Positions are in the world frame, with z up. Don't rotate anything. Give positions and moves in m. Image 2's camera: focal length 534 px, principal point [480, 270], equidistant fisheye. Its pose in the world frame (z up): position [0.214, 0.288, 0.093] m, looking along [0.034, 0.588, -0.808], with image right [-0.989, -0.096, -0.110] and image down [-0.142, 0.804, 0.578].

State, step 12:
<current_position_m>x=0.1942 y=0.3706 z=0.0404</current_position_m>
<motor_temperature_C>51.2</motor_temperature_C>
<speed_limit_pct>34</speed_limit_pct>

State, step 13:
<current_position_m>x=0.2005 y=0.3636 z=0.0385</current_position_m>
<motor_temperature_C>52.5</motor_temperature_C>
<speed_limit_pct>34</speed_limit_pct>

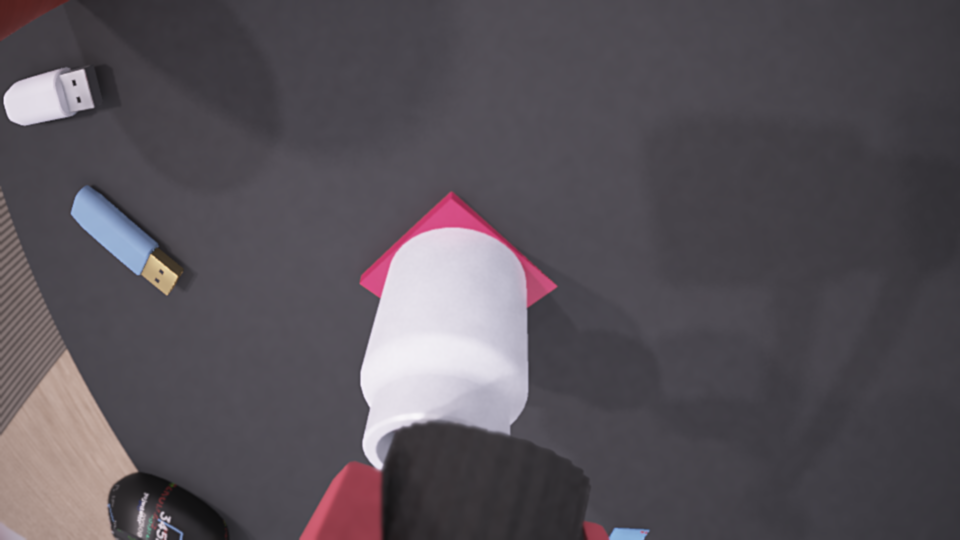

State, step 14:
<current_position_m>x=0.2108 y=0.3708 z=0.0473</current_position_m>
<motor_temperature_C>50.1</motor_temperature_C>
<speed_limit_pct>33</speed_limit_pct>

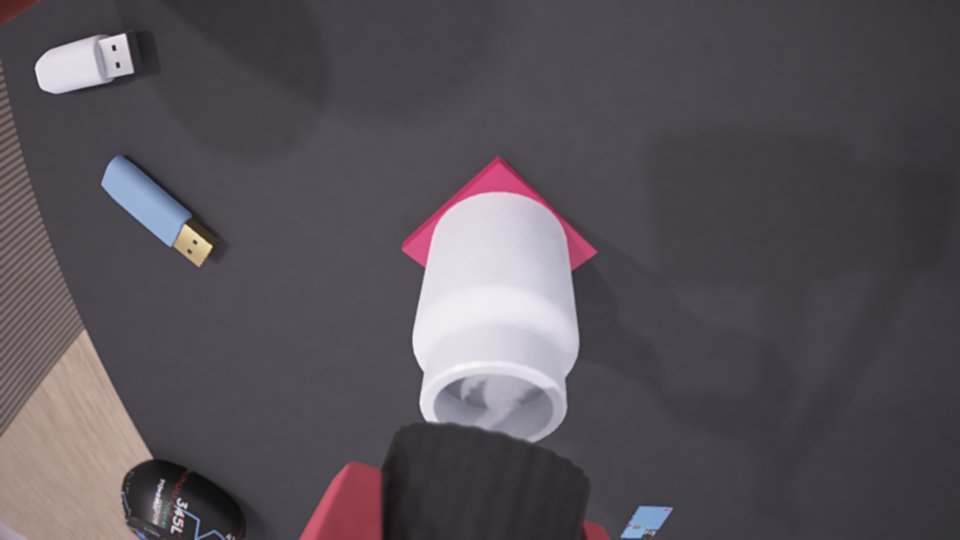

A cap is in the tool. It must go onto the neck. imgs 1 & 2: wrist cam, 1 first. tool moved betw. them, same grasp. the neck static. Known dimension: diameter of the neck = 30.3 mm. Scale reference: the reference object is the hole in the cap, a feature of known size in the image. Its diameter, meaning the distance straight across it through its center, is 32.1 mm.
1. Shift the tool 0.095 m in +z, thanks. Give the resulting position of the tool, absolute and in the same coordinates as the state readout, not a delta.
x=0.2108 y=0.3708 z=0.1423
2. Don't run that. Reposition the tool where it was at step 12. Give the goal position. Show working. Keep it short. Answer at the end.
Now at x=0.2108 y=0.3708 z=0.0473
Move by x=-0.0166 y=-0.0002 z=-0.0069
x: 0.2108 - 0.0166 = 0.1942
y: 0.3708 - 0.0002 = 0.3706
z: 0.0473 - 0.0069 = 0.0404
Final answer: x=0.1942 y=0.3706 z=0.0404
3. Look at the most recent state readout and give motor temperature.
50.1 C
